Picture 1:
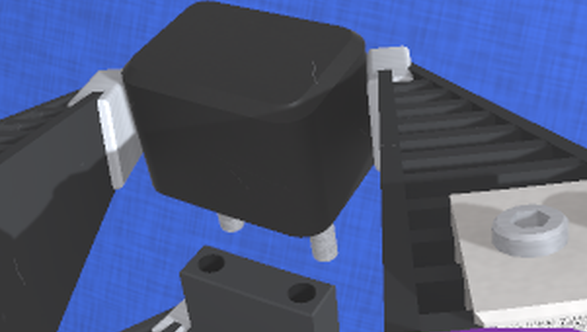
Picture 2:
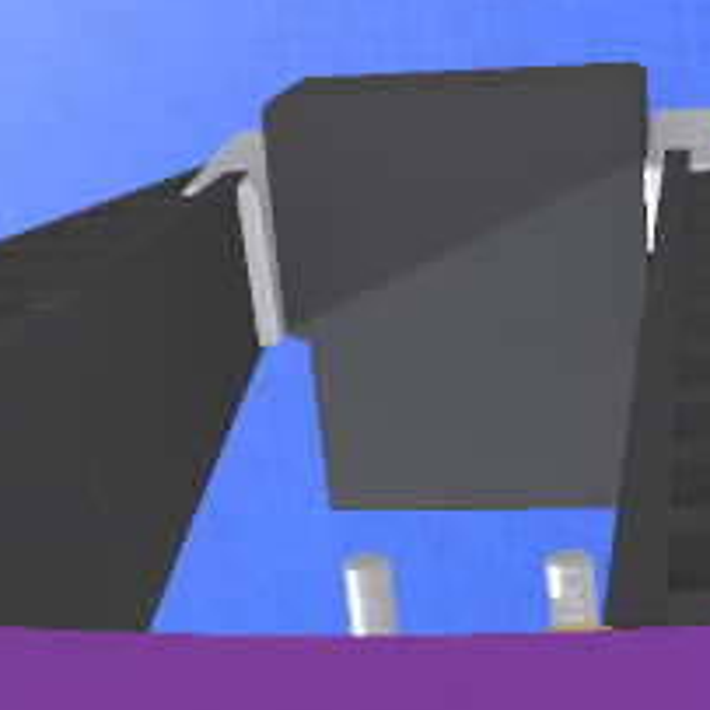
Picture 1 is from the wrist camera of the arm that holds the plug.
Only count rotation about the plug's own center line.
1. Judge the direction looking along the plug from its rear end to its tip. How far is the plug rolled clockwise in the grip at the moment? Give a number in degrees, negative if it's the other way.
+27

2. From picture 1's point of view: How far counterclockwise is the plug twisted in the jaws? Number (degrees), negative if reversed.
-27
